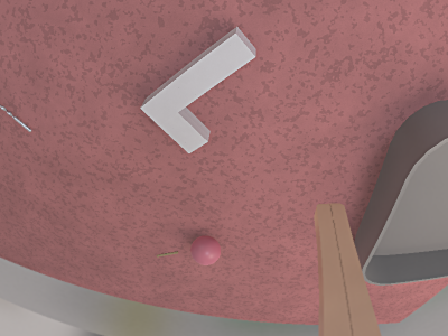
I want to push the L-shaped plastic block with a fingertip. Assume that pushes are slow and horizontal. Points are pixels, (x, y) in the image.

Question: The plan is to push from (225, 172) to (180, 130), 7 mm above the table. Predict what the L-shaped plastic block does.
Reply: It slides, and turns clockwise by about 15° (seen from above).
